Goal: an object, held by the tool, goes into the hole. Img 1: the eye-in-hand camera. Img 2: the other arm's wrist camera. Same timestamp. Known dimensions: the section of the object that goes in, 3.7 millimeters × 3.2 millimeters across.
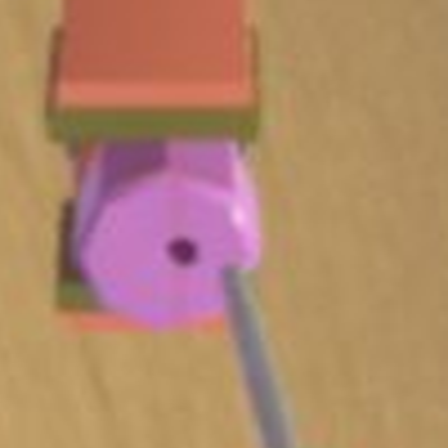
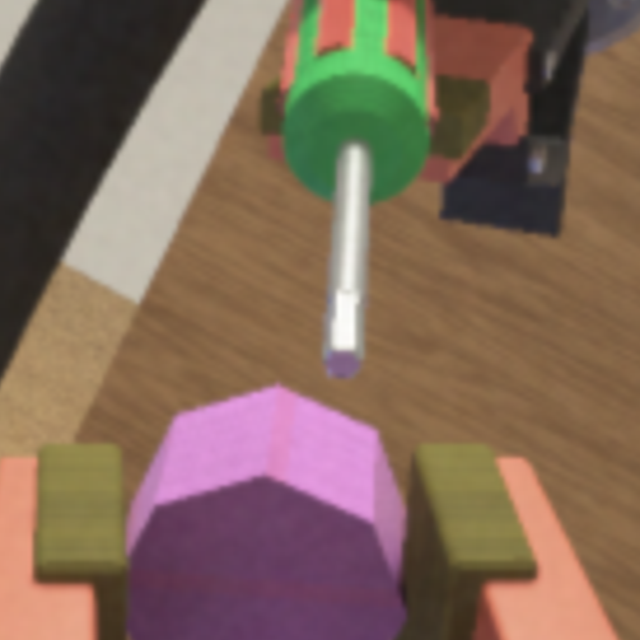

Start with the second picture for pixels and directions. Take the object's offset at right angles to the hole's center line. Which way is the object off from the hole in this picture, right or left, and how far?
Right, 4 mm

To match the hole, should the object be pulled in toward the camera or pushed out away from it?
Pushed out

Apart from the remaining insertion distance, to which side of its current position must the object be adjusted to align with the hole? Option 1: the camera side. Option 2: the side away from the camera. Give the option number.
2

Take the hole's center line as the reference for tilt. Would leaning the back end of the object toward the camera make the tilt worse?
Yes
